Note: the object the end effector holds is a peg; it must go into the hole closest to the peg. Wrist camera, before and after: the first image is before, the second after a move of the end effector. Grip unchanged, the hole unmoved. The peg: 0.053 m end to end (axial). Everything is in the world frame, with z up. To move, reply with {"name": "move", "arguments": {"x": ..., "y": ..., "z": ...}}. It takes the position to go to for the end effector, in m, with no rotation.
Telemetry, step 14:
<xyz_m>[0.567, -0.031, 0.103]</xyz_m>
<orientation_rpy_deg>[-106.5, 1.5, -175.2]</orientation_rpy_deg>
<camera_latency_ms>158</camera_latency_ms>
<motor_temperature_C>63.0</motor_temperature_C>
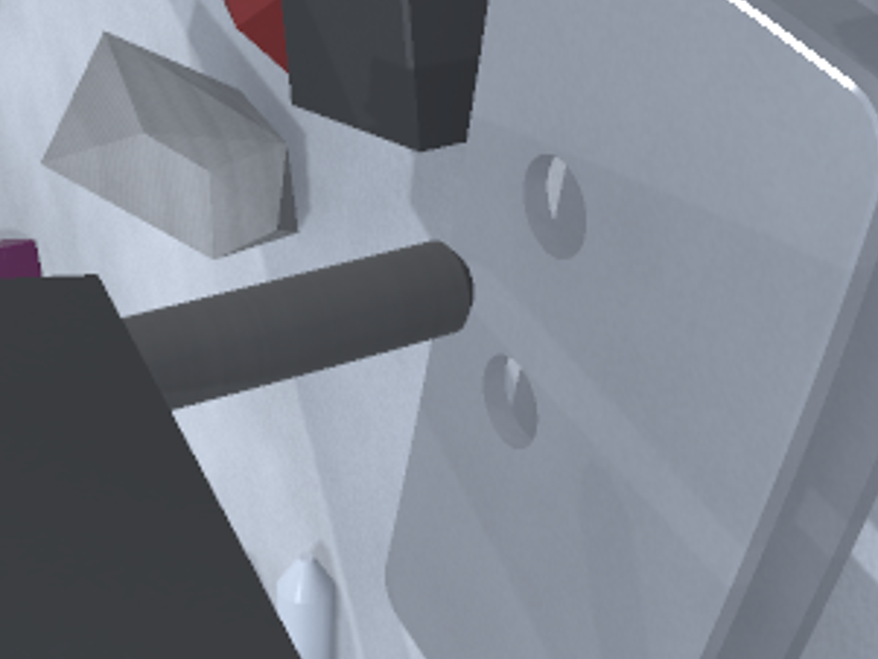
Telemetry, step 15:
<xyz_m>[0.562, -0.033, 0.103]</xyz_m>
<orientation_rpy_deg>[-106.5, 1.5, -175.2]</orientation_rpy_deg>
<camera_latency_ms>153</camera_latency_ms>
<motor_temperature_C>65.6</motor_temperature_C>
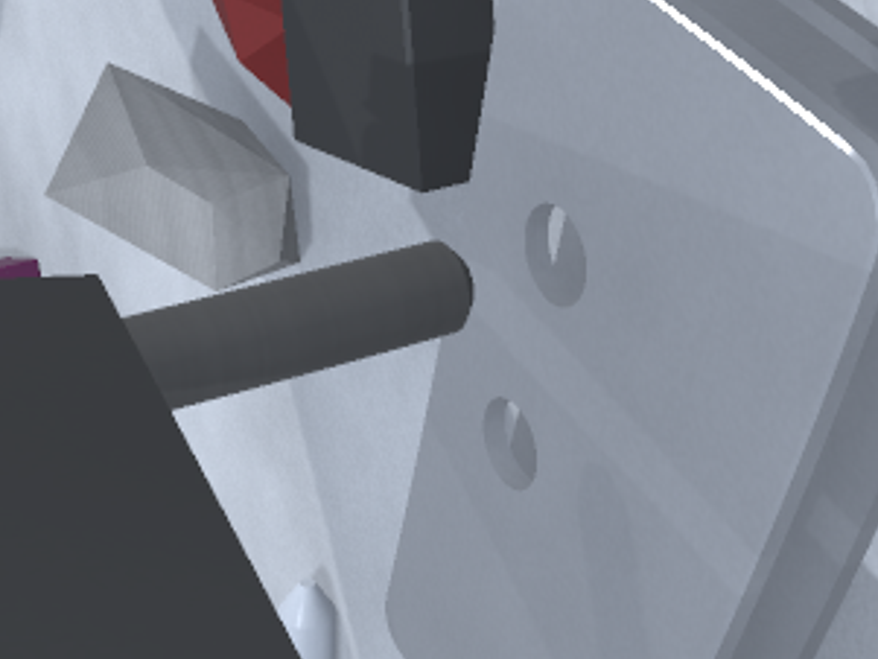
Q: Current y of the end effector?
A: -0.033 m
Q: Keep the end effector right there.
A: {"name": "move", "arguments": {"x": 0.562, "y": -0.033, "z": 0.103}}
